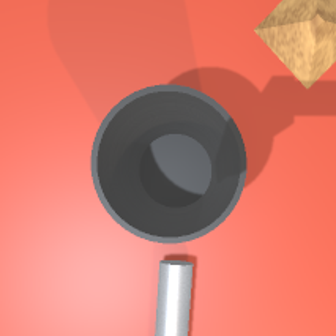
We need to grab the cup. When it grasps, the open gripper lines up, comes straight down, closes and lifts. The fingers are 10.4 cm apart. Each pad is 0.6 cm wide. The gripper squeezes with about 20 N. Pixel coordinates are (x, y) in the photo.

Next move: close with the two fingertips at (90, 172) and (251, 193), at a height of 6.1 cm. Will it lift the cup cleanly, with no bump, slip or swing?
Yes.
